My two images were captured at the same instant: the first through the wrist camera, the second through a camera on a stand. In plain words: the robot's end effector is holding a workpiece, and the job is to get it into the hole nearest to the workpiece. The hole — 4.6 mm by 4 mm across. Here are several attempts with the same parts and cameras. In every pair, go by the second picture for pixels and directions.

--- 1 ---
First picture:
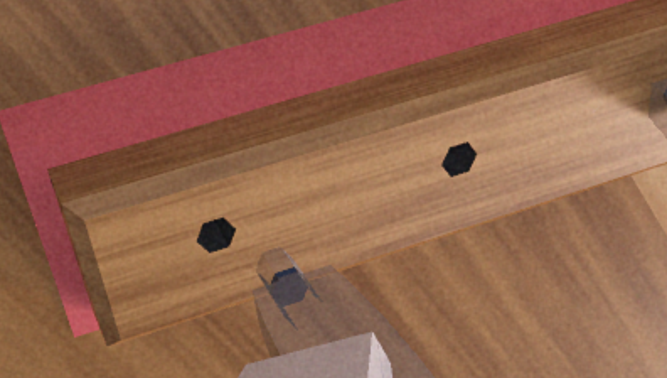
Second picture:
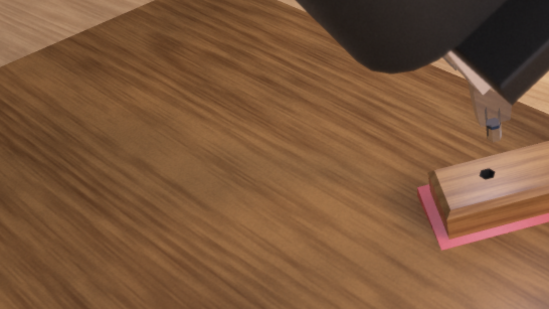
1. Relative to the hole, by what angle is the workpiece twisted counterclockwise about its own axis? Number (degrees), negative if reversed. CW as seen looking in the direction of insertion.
0
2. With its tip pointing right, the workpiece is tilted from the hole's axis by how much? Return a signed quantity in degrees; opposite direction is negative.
1
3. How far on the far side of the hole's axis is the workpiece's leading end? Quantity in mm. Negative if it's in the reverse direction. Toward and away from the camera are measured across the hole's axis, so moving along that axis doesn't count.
2.6
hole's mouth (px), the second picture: (487, 174)
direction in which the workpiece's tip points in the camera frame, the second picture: [0.10, 0.70, 0.71]
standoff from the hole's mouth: 10.3 mm

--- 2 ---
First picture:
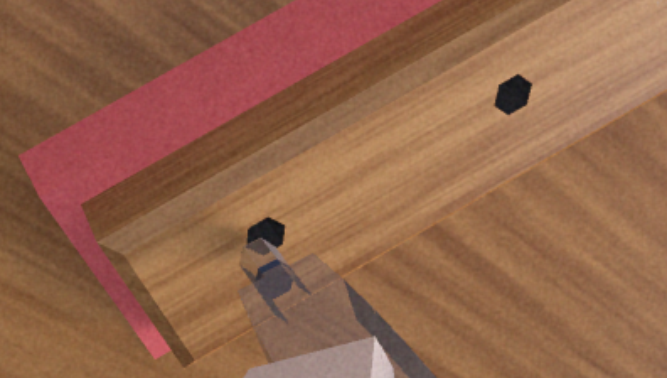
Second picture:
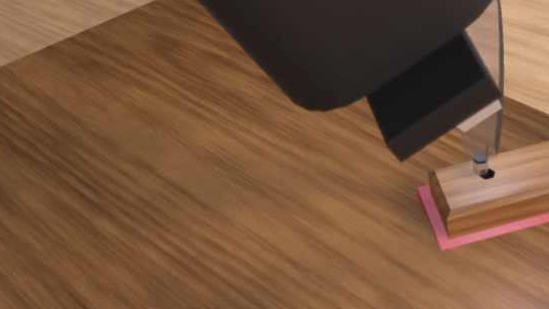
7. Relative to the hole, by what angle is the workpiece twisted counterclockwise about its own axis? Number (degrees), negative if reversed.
-7
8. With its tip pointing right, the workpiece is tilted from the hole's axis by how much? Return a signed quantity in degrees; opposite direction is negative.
-3
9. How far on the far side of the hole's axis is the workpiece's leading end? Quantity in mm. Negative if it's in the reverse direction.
-0.5
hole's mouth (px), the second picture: (487, 174)
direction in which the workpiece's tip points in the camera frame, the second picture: [0.03, 0.67, 0.74]
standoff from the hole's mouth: 1.8 mm

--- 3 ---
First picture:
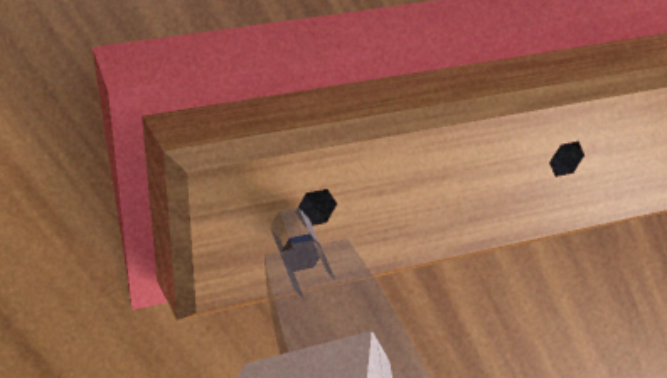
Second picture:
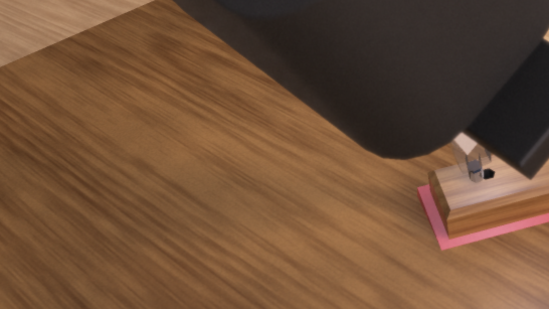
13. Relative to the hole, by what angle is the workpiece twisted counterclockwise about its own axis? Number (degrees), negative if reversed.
5
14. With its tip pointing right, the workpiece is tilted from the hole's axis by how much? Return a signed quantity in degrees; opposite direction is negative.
4
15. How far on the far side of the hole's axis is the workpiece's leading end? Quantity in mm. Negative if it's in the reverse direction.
-1.5
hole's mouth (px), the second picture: (487, 174)
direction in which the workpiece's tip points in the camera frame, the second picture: [0.16, 0.55, 0.82]
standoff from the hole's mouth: 0.5 mm

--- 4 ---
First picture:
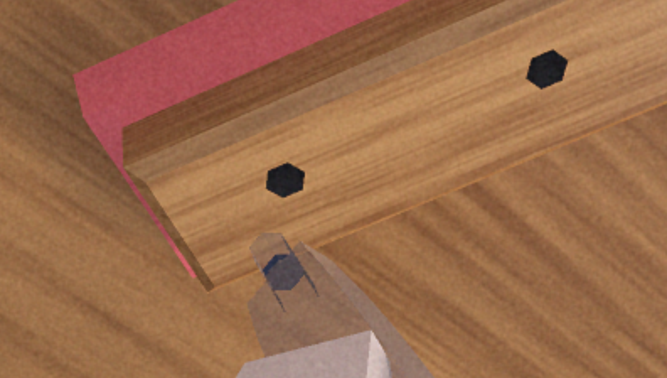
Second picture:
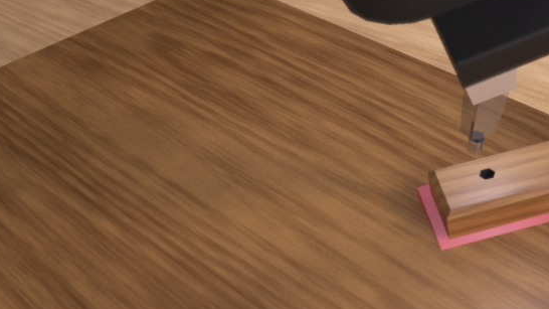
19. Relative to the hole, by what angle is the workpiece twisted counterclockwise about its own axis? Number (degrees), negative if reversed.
23
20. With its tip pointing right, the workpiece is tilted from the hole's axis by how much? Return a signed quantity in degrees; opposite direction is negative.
-14
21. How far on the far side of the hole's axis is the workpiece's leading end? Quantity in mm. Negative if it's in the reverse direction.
-0.7
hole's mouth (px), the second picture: (487, 174)
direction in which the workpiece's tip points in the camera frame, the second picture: [-0.15, 0.71, 0.69]
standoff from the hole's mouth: 9.5 mm

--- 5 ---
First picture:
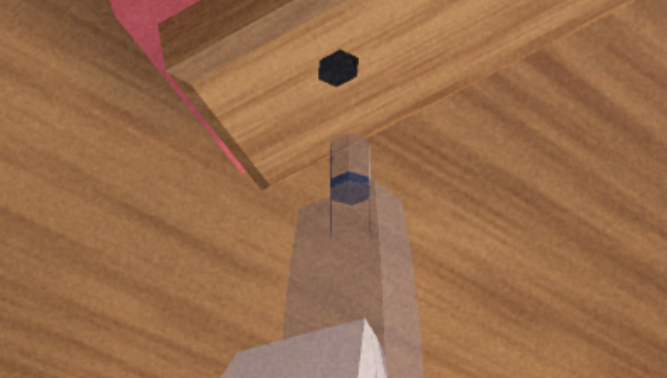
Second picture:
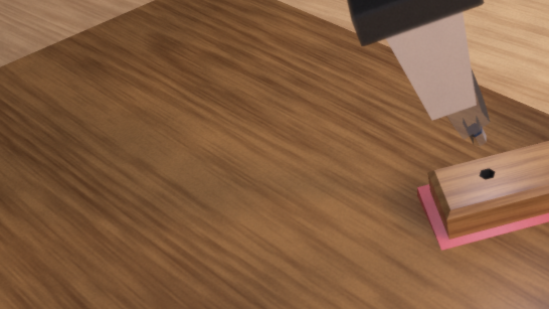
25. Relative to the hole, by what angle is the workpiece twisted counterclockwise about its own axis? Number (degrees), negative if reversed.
11
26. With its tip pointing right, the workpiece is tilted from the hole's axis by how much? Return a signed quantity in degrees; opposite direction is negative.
14
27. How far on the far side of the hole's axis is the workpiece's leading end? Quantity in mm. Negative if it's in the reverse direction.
0.6
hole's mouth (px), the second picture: (487, 174)
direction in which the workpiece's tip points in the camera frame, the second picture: [0.32, 0.50, 0.81]
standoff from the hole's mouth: 11.6 mm

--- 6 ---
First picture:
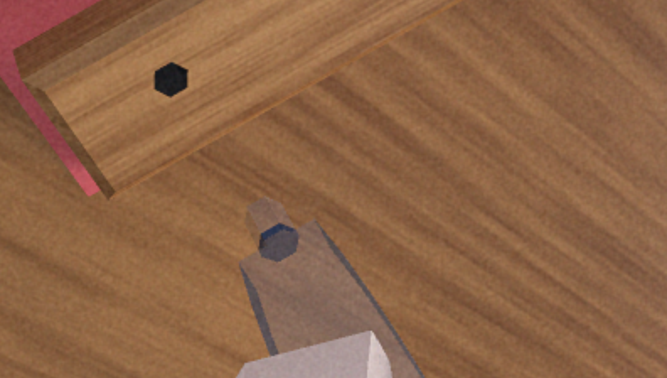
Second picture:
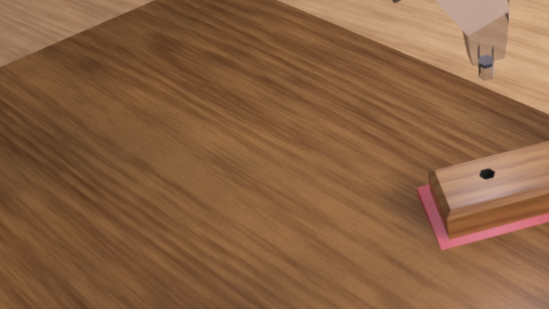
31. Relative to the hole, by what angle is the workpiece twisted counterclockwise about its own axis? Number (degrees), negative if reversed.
0
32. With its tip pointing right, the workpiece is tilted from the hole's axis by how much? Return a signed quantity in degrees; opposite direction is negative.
-1
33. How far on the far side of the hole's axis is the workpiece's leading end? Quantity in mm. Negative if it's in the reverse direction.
1.8
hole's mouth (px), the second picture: (487, 174)
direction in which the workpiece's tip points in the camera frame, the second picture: [0.06, 0.59, 0.80]
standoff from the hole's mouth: 31.8 mm
